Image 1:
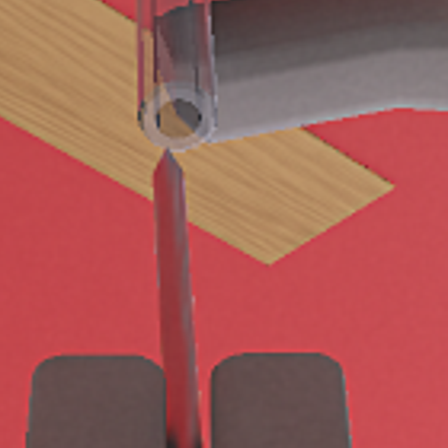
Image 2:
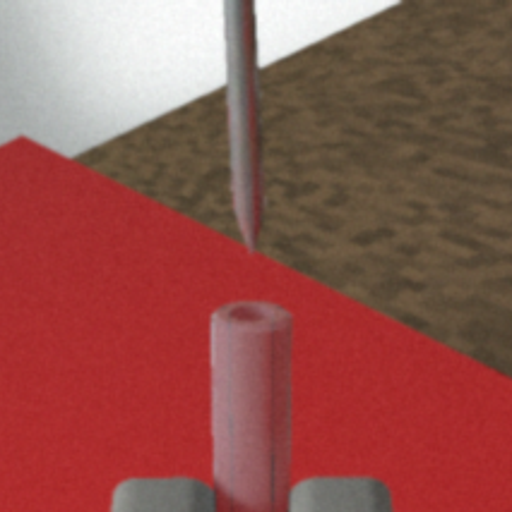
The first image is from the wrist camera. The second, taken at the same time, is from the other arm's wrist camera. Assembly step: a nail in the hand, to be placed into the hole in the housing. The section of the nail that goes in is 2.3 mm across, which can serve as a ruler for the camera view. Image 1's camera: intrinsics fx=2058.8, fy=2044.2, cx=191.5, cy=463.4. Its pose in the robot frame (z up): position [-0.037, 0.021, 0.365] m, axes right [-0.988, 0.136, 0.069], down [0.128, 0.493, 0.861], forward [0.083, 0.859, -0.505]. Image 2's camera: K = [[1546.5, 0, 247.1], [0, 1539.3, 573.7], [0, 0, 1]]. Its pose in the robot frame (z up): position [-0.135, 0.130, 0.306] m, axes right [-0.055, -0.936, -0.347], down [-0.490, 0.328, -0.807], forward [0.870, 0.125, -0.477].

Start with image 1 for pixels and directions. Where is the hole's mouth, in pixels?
(178, 119)
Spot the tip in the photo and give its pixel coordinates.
(166, 149)
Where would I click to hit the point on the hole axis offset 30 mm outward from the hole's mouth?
(190, 362)
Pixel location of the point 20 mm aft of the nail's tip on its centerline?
(176, 321)
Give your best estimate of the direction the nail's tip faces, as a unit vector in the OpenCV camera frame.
[-0.04, -0.67, 0.74]
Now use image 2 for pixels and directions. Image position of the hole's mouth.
(251, 313)
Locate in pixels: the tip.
(251, 253)
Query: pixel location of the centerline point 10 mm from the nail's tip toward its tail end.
(244, 114)
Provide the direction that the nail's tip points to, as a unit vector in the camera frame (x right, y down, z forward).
[0.05, 0.86, 0.51]
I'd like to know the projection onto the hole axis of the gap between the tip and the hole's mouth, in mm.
4
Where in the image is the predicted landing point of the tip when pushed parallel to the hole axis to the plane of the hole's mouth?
(252, 308)
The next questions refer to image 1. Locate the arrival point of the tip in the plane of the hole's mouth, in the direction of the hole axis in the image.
(165, 119)
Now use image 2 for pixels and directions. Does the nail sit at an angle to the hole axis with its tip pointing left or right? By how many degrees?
3° right
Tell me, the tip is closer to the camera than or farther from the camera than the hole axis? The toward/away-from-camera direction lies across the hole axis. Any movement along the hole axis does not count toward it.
farther
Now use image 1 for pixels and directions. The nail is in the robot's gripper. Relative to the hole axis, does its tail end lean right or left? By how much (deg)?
1° right
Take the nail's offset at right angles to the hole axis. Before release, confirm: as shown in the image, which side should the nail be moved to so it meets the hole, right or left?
Right
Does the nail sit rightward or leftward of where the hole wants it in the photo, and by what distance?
Leftward, 1 mm
